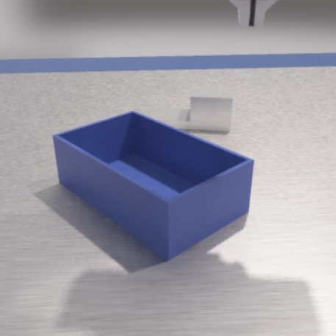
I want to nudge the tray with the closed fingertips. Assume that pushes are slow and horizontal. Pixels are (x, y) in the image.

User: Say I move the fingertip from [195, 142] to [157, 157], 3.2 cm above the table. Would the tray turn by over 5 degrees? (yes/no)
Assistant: yes
